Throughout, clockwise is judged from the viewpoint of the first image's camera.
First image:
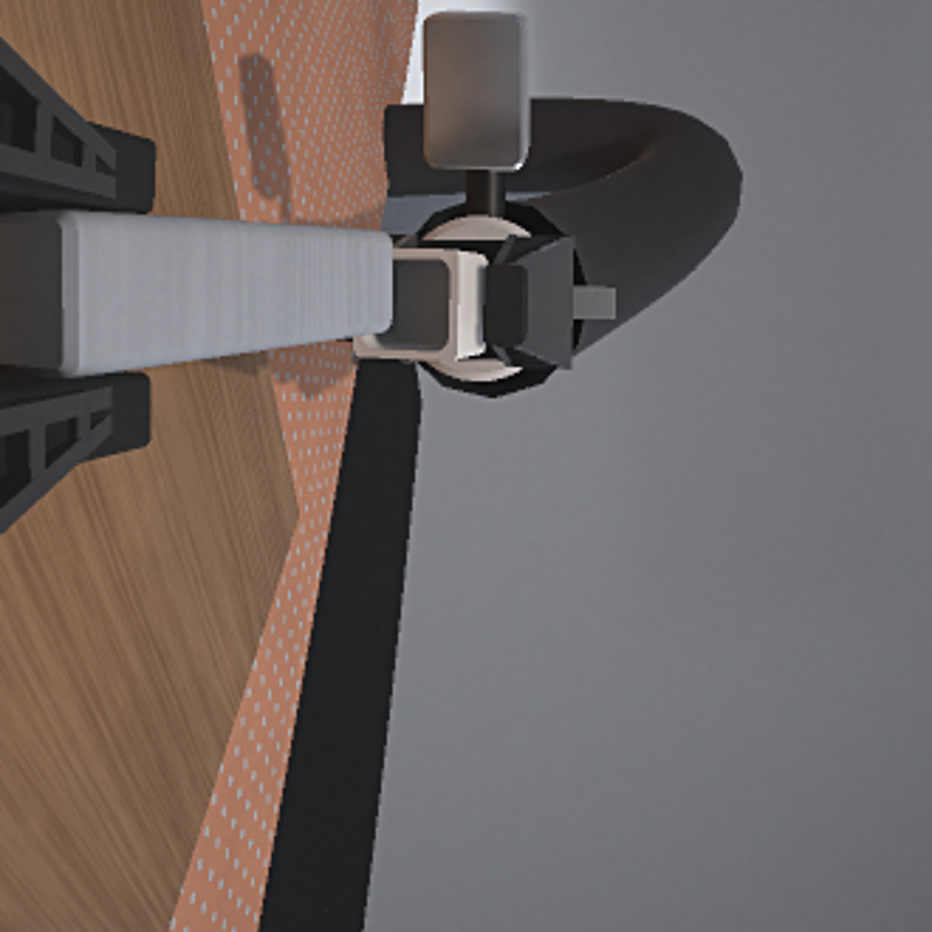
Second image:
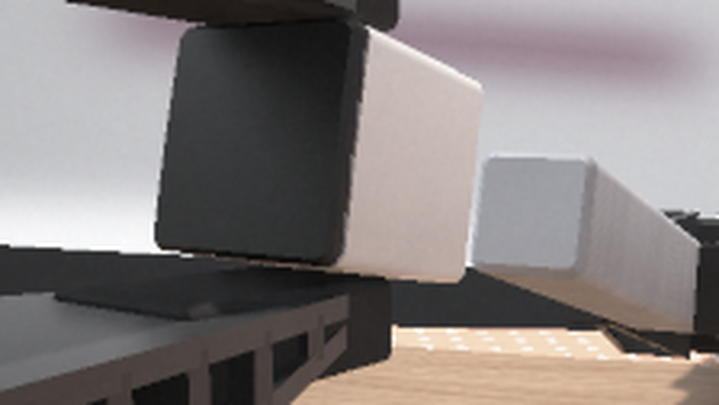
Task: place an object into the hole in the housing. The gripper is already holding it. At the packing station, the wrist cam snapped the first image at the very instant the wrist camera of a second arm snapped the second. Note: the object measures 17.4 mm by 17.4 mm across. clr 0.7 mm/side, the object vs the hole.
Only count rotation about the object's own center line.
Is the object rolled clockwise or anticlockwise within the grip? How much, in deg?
Clockwise, 0.2 degrees
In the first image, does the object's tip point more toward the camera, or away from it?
Away
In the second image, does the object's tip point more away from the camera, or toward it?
Toward
